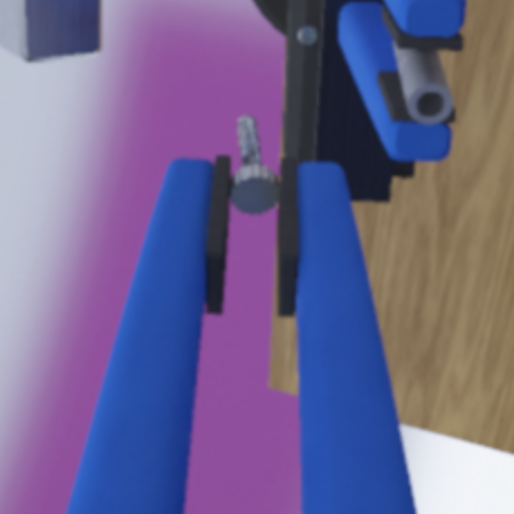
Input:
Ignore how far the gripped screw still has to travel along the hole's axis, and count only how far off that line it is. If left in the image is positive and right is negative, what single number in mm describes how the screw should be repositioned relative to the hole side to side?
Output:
-28.0 mm
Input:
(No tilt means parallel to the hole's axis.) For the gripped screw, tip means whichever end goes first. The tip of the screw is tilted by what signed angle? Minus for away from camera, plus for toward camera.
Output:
+7°
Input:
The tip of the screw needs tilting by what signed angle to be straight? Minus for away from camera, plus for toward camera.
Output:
-7°
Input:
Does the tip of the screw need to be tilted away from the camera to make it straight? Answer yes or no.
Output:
yes
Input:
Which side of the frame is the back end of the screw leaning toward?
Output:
Right
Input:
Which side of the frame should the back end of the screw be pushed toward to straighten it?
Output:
Left
